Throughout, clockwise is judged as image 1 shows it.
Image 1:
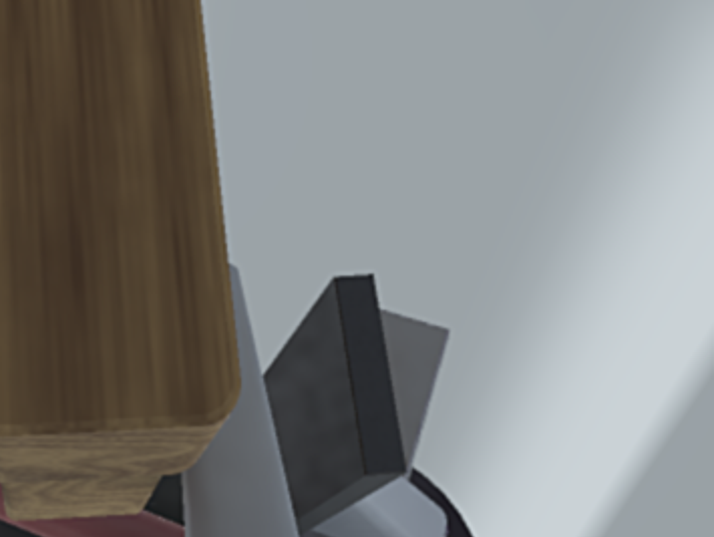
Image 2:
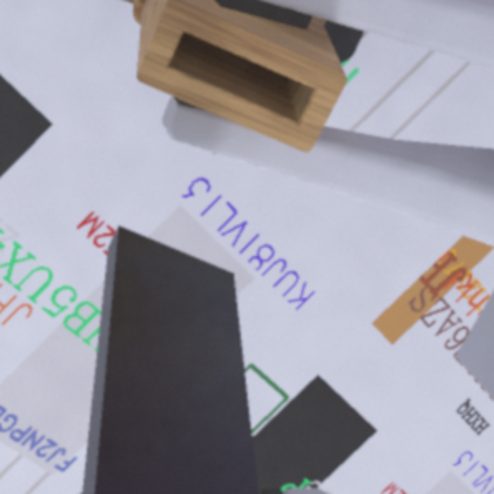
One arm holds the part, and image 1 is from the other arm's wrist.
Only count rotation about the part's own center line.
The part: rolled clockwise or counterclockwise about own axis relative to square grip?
counterclockwise
